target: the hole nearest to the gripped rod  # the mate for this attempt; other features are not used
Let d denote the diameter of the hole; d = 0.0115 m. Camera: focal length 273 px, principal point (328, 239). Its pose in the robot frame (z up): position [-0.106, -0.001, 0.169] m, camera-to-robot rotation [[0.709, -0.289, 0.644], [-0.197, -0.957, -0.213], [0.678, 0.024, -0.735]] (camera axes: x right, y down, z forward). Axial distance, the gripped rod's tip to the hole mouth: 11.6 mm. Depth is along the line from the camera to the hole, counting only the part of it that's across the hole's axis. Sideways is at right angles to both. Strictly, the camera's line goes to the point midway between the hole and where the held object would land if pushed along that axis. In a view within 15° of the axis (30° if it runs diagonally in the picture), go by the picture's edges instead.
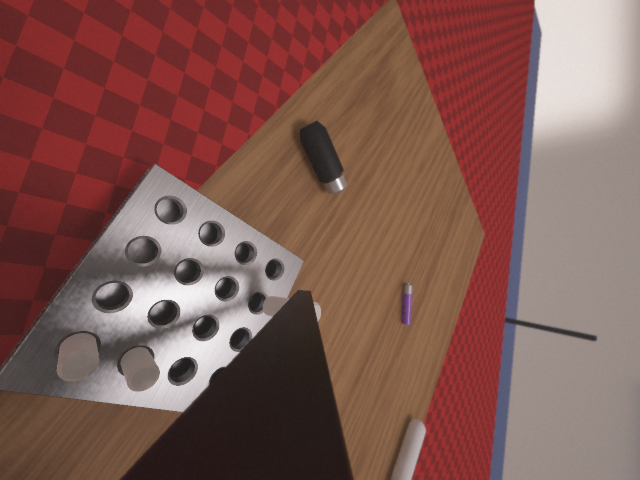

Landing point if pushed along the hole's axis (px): (259, 301)
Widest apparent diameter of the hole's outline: 20 px
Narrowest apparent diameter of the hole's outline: 16 px
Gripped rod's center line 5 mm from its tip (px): (275, 306)
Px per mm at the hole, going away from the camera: 1.5
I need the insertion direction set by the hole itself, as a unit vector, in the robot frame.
[0.00, 0.00, -1.00]
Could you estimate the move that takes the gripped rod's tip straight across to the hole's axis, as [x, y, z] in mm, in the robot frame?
[-0.4, -0.8, 0.0]
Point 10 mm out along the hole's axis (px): (267, 306)
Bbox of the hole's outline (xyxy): [249, 293, 267, 312]
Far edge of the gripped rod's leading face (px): (274, 307)
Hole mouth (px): (258, 303)
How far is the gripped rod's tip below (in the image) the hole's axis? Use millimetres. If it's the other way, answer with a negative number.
-0.8
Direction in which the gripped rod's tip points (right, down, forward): [-0.78, 0.03, 0.62]
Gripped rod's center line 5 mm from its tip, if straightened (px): (273, 307)
